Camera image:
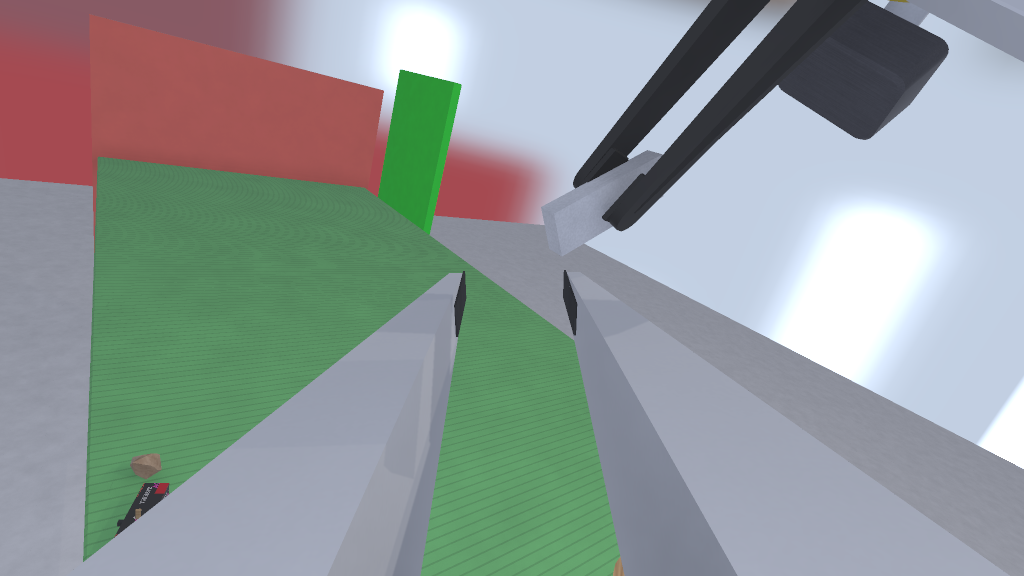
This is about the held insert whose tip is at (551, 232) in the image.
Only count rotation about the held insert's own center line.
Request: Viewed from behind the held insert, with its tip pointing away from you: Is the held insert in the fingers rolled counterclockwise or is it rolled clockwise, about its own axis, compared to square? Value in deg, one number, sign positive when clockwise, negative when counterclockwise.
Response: 26.1
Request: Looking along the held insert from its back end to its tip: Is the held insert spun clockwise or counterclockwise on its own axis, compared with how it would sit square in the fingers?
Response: clockwise
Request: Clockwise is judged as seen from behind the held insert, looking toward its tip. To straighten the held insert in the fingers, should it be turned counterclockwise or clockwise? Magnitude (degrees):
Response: 26.1° counterclockwise
